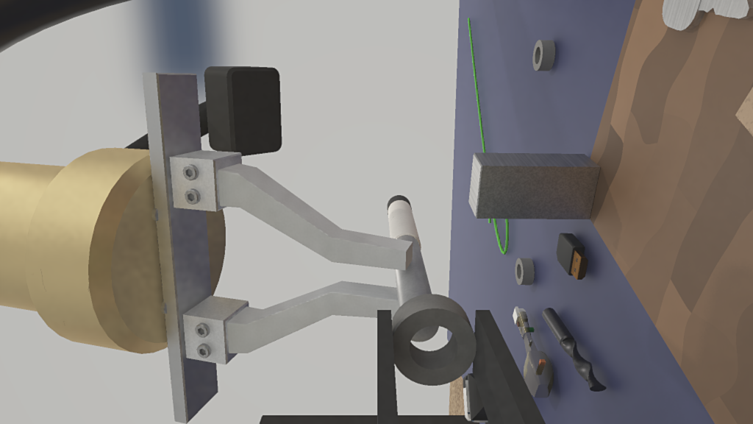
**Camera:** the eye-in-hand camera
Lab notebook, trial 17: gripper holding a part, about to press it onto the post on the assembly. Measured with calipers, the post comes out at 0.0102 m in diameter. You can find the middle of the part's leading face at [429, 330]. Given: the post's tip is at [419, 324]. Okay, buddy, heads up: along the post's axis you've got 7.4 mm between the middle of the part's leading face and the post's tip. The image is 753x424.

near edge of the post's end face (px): [416, 306]
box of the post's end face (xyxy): [400, 306, 439, 341]
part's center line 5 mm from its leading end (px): [432, 340]
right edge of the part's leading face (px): [469, 323]
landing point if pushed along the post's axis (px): [427, 317]
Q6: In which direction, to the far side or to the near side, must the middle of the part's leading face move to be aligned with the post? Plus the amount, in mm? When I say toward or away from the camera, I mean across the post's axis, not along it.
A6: far side, 1.6 mm
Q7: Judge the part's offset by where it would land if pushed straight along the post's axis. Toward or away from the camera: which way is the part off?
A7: Toward the camera
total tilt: 0°
